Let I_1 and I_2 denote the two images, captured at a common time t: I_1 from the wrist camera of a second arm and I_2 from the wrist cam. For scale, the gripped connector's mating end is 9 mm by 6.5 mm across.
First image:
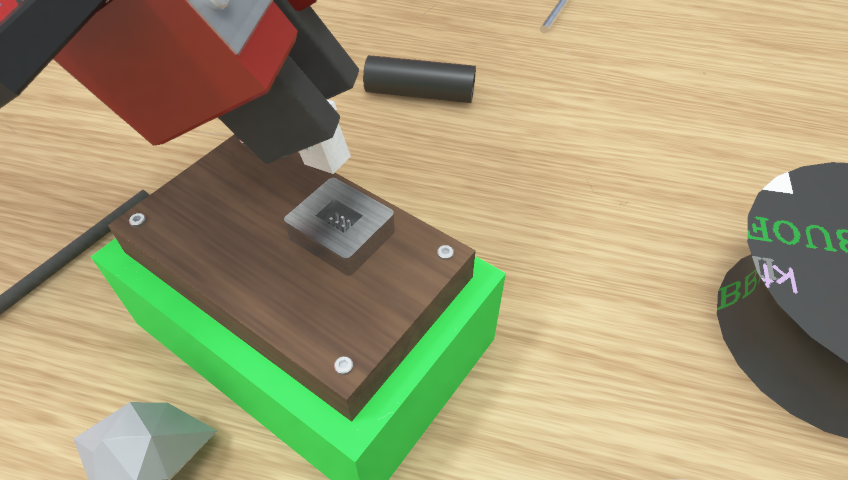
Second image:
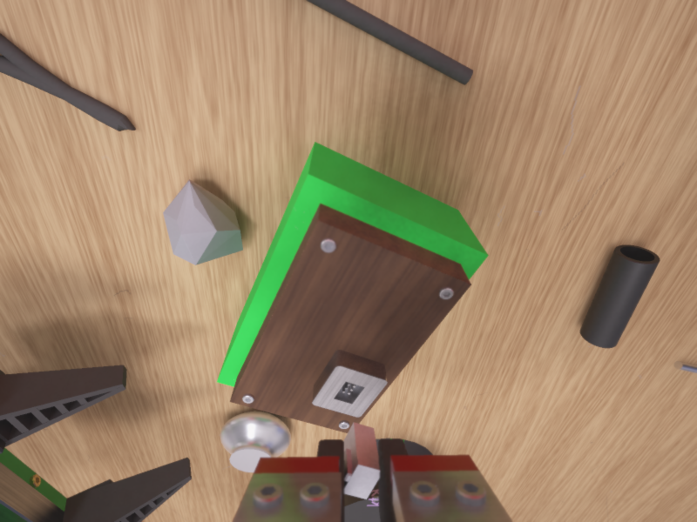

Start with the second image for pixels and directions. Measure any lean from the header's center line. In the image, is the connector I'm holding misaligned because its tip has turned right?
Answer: No
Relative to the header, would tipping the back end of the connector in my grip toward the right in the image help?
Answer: No
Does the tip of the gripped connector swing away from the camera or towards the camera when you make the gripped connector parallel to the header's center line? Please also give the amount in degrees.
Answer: towards, 11.8 degrees
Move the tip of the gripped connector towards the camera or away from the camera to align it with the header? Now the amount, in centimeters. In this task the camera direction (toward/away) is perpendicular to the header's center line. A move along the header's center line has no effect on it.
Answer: away, 0.1 cm
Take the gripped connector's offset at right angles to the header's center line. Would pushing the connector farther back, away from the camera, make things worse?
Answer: No
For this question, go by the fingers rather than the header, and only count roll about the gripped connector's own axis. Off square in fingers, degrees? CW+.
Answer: +23.4°
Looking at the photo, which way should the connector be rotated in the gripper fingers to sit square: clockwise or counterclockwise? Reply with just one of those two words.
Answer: counterclockwise
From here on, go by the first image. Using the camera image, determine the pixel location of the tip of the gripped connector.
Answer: [328, 161]
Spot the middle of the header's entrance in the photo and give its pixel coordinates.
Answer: [339, 215]
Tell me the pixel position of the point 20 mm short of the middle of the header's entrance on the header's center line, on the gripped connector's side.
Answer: [329, 156]
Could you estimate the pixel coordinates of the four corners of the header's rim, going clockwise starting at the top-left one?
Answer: [315, 215], [334, 198], [363, 215], [344, 233]
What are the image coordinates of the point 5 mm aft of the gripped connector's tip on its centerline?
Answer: [321, 144]
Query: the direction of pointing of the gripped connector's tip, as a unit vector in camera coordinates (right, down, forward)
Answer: [0.20, 0.67, 0.71]
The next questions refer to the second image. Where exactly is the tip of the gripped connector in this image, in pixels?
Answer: [357, 435]
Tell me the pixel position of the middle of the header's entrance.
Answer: [349, 393]
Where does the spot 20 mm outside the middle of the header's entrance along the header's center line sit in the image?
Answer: [350, 450]
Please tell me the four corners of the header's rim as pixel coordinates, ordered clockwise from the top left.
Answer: [345, 381], [364, 387], [352, 404], [333, 398]
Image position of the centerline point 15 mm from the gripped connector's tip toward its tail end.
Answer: [362, 481]
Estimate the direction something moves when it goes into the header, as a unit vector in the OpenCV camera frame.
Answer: [-0.02, -0.53, 0.85]
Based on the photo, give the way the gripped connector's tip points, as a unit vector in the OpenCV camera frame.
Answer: [-0.06, -0.35, 0.94]
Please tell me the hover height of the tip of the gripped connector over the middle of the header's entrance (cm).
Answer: 1.6 cm
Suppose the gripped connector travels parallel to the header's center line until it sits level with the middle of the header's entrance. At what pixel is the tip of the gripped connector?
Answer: [355, 390]
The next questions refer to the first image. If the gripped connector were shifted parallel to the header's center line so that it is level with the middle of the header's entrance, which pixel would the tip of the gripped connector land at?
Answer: [335, 208]
